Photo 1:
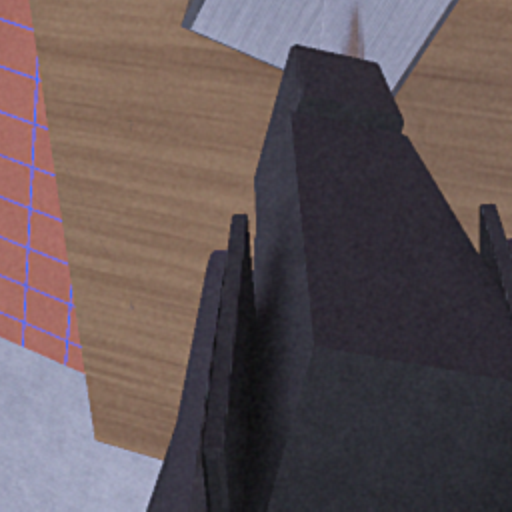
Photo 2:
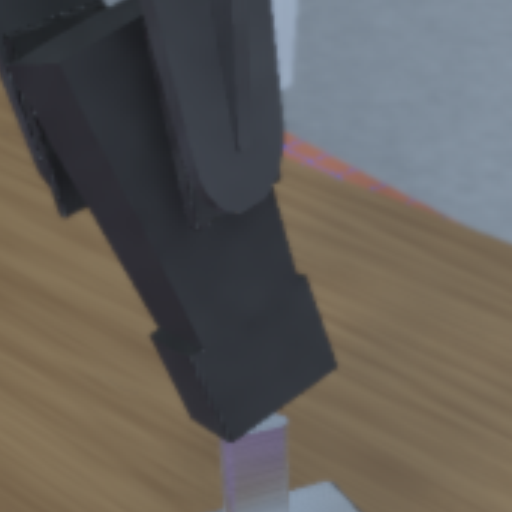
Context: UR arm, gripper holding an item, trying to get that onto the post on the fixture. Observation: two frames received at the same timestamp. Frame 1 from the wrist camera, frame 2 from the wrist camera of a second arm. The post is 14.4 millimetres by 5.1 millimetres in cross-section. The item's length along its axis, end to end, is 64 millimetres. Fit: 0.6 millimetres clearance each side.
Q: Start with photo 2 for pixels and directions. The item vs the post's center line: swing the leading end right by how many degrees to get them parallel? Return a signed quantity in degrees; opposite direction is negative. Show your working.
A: Leading end at x=263, y=393
50 mm back along its center line: x=148, y=123
If it were straight, that would be at x=252, y=92
The difference has a component of 104.6 px left
At about 6.63 px/mm, that's 104.6 / 6.63 = 15.8 mm
Its tail end leans asin(15.8 / 50) = 18° that way, so its leading end points right
=> -18
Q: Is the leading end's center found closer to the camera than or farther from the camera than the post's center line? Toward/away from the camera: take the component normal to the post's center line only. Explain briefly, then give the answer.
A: Photo 2: leading end at x=263, y=393, post at x=252, y=426
Photo 1: leading end at x=317, y=122, post at x=339, y=91
Let g be the gap along the axis, d the offset away from photo 2's camera, and s the offset to the right in photo 2
s ≈ 2.2 mm
In photo 2 it looks 6.0 mm out along the axis: 0.88 g + 0.48 d = 6.0
In photo 1 it looks -3.6 mm across the axis (right is positive): 0.7 d - 0.72 s = -3.6
Solving: g = 8.4 mm, d = -2.9 mm
=> closer
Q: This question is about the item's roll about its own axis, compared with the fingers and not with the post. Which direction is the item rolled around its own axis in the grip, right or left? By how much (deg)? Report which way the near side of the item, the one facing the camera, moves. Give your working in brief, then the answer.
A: Across its leading end, its midline runs from x=208, y=431 to x=315, y=355
Square in the fingers, that would run from x=222, y=436 to x=301, y=352
So it's rolled about 18° left
=> 18° left
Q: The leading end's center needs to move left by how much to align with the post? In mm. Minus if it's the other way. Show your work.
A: Leading end at x=263, y=393, post at x=252, y=426
Gap along the axis ≈ 8.4 mm
Pushed straight on, it lands at x=264, y=432
Its miss has a component of 11.3 px right
Scale that way ≈ 5.17 px/mm
Offset = 11.3 / 5.17 = 2.2 mm
=> 2.2
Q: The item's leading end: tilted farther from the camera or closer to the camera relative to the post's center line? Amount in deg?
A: 5° farther
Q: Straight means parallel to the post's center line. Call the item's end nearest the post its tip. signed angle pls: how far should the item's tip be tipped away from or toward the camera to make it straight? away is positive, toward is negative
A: -5°
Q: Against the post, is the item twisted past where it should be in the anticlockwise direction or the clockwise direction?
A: anticlockwise
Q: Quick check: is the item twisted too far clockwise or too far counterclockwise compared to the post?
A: counterclockwise
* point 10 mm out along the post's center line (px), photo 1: x=337, y=133
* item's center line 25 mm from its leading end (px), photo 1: x=337, y=215
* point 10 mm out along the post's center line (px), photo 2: x=250, y=378
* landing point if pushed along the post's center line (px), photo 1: x=320, y=87
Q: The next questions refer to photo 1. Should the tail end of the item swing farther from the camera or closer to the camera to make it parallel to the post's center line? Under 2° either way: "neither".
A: farther
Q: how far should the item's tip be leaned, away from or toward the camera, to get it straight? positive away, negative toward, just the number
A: -17°
